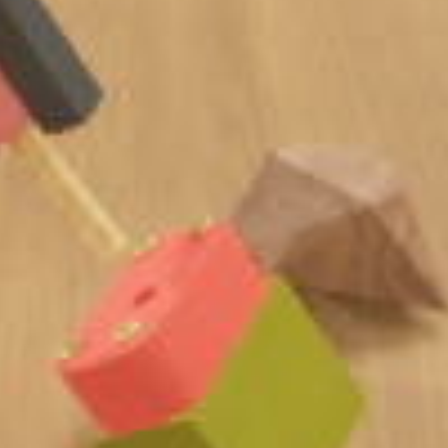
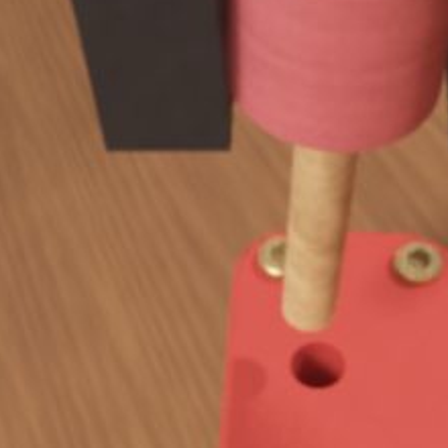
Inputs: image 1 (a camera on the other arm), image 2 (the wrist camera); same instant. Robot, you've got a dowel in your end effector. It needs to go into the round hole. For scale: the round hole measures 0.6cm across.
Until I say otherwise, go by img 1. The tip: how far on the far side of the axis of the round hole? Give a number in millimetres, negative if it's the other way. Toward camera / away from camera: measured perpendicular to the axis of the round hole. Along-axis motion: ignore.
-1

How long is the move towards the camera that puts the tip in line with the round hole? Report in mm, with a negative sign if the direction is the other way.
-1

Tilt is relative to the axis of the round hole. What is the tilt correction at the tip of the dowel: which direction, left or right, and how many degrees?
Left, 2.8°

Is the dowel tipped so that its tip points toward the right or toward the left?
Its tip points toward the right.
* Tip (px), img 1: x=115, y=250
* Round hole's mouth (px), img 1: x=143, y=296
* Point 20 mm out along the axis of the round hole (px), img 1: x=83, y=215
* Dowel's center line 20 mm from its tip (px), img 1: x=50, y=170
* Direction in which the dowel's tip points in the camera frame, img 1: [0.61, 0.74, 0.29]
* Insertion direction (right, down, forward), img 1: [0.56, 0.77, 0.31]
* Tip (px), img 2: x=309, y=309
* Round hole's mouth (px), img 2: x=317, y=365
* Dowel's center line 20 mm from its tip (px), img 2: x=324, y=171
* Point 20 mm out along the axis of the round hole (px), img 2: x=322, y=251
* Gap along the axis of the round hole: 11 mm
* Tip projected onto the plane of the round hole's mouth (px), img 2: x=308, y=367
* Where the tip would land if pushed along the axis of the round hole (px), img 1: x=148, y=294
